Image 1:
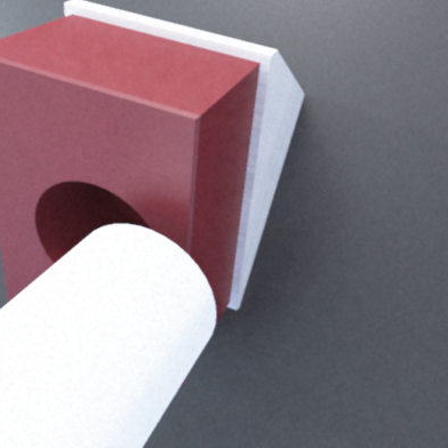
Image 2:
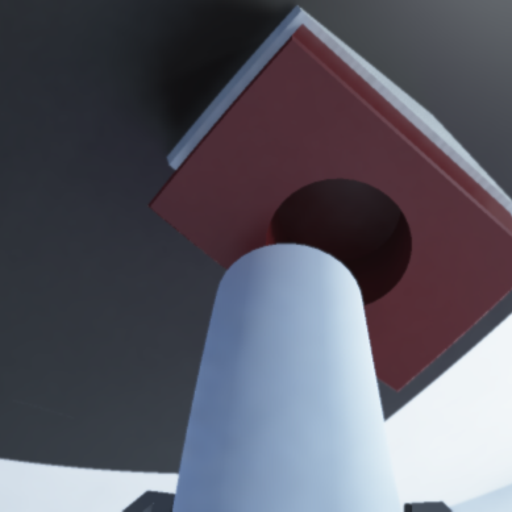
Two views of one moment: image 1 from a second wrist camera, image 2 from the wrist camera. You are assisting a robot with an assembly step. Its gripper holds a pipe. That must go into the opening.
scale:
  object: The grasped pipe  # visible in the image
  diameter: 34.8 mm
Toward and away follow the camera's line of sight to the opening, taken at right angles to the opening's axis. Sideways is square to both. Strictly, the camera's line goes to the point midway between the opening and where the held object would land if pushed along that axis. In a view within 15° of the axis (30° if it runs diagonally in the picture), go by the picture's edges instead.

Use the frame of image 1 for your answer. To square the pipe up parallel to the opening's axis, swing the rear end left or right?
Right
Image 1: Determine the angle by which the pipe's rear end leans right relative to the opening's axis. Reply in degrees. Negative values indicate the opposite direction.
-2
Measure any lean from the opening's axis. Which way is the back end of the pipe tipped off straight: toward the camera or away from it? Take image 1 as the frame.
The back end is tipped toward the camera.
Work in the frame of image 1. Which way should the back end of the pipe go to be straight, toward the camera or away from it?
Away from the camera, by 2°.
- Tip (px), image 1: [143, 293]
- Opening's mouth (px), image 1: [97, 244]
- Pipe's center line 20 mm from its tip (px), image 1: [83, 363]
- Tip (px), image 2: [289, 308]
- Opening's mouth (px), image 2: [339, 247]
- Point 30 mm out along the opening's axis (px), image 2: [339, 313]
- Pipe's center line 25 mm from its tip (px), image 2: [287, 375]
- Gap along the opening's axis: 7.8 mm
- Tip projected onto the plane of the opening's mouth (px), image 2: [291, 292]
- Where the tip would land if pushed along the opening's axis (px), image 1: [162, 270]
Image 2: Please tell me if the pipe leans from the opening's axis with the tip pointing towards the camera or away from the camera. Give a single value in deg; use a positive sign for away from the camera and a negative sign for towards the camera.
-1
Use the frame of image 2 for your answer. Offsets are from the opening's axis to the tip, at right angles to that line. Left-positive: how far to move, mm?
-10.8 mm
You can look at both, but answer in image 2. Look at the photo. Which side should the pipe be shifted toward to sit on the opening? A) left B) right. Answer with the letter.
B
